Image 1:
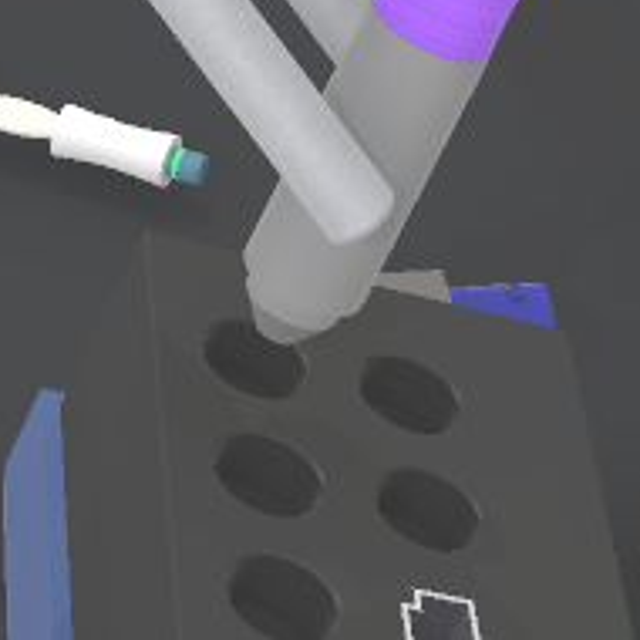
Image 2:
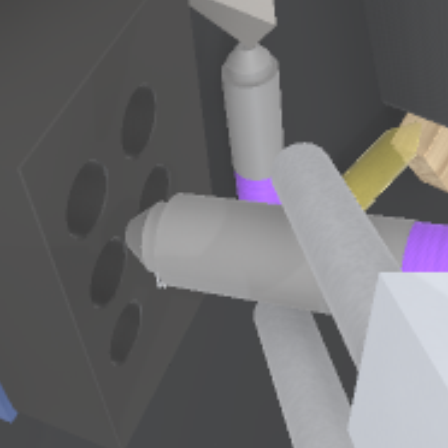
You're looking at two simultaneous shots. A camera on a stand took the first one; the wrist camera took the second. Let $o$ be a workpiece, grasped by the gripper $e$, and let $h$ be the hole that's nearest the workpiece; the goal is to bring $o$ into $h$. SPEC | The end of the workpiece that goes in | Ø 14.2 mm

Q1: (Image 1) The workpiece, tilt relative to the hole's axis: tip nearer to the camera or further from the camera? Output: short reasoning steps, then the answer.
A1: If it were straight, the workpiece would be seen about 54° from end-on
It's seen about 61° from end-on
Its tail end leans 61 - 54 = 7° further from the camera, so its tip points nearer to the camera
Answer: Nearer
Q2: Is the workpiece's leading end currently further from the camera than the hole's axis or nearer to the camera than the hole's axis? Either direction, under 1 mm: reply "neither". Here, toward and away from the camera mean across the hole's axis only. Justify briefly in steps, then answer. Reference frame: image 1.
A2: Image 1: tip at (276, 331), hole at (256, 358)
Image 2: tip at (132, 233), hole at (88, 199)
Let g be the gap along the axis, d the offset away from image 1's camera, and s the offset to the right in image 1
s ≈ 0.8 mm
In image 1 it looks 4.6 mm out along the axis: 0.81 g + 0.59 d = 4.6
In image 2 it looks 10.3 mm out along the axis: 0.89 g - 0.23 d + 0.39 s = 10.3
Solving: g = 9.8 mm, d = -5.6 mm
Answer: Nearer
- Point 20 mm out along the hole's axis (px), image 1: (308, 255)
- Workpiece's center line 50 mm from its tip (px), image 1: (422, 43)
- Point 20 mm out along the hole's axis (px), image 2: (178, 223)
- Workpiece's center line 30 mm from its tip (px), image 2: (276, 254)
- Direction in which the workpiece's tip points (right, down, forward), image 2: [-0.86, -0.13, 0.50]
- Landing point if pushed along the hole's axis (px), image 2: (90, 221)
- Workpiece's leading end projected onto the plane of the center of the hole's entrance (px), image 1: (250, 381)
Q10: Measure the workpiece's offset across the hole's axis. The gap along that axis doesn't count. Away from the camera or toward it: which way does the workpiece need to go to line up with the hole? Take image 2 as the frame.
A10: toward
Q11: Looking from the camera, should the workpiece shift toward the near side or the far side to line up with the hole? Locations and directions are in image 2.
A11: Near side
